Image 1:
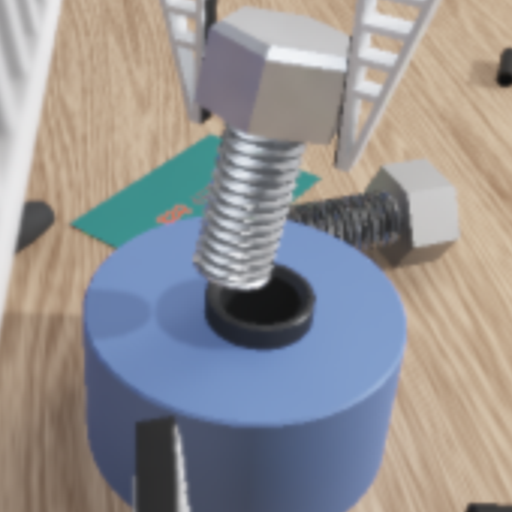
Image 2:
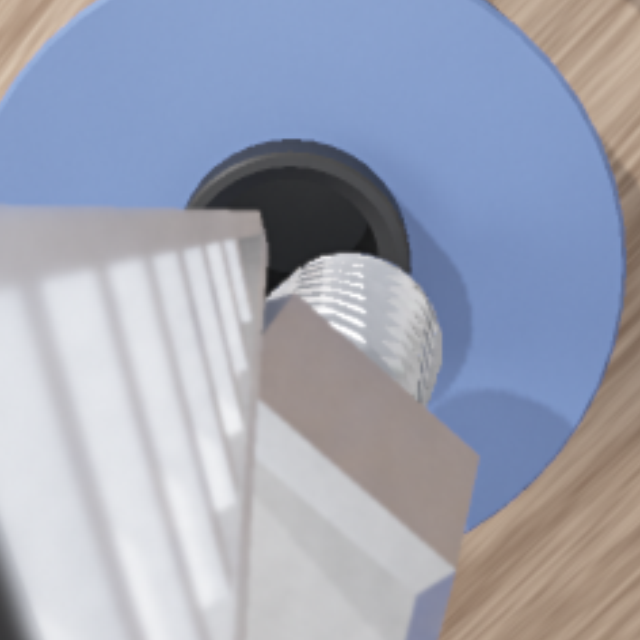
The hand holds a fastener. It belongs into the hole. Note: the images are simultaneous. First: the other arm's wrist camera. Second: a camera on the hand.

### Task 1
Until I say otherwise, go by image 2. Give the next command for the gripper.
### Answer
Swing the fastener's rear end 12 degrees right and 3 degrees farther from the camera, pivoting on its tip. Shift the fastener 7.2 mm left and 4.4 mm closer to the camera. Then guide it straight in.
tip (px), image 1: (230, 268)
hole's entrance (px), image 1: (260, 292)
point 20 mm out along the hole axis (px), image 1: (266, 227)
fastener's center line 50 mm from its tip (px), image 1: (280, 77)
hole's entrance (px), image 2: (290, 271)
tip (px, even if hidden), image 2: (353, 337)
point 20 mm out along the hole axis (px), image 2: (284, 336)
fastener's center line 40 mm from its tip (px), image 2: (263, 500)
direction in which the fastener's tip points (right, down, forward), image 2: [0.14, -0.39, 0.91]
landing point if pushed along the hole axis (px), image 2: (352, 308)
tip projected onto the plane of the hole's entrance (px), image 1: (228, 297)
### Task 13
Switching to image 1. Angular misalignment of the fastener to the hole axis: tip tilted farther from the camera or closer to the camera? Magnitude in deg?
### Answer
closer, 8 degrees
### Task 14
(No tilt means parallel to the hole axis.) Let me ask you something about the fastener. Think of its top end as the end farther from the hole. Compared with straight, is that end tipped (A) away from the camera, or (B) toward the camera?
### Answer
A
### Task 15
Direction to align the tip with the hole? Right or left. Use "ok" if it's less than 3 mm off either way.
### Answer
right
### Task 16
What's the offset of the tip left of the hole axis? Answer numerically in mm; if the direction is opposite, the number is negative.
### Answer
+7.8
